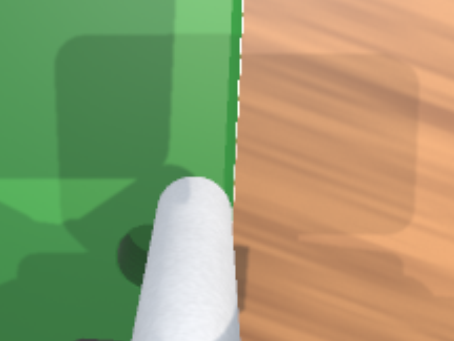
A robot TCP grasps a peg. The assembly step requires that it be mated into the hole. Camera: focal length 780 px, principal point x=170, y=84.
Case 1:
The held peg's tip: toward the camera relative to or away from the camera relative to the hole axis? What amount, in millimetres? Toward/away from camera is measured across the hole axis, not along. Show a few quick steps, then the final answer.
Tip at x=194, y=211, hole at x=151, y=258
Gap along the axis ≈ 15.6 mm
Pushed straight in, it lands at x=196, y=177
Its miss has a component of 85.9 px toward the camera
Scale that way ≈ 5.78 px/mm
Offset = 85.9 / 5.78 = 14.9 mm
Answer: Toward, 14.9 mm
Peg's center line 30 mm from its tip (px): x=187, y=313
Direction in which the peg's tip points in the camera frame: [0.05, -0.19, 0.98]
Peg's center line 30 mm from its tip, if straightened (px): x=187, y=313
